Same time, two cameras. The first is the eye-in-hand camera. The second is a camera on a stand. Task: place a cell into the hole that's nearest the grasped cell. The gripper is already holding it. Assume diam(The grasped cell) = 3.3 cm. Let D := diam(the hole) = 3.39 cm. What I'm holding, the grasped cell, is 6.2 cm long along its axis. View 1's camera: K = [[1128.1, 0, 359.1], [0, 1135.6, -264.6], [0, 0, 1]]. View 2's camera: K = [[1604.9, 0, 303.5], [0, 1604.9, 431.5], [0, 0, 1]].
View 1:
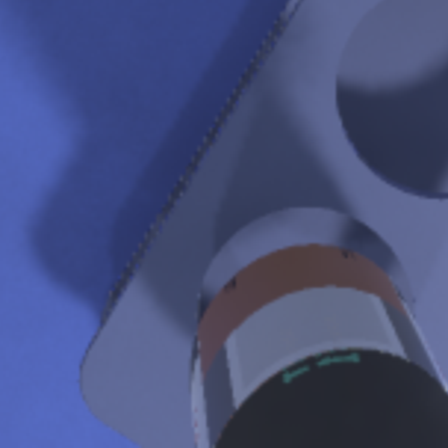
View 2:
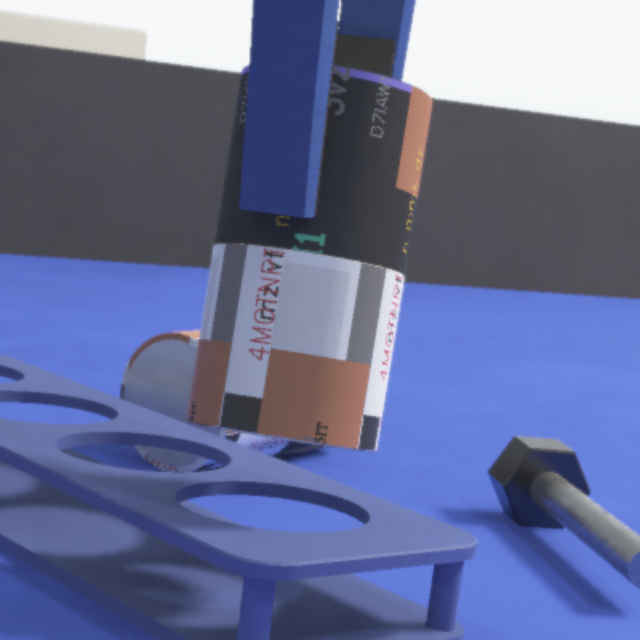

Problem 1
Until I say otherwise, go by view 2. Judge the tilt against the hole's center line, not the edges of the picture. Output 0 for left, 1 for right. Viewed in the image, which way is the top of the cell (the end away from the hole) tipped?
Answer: 1

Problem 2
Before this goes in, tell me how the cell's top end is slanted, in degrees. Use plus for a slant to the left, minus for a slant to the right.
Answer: -2°

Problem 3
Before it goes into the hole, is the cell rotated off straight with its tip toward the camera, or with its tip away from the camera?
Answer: It's rotated with its tip toward the camera.
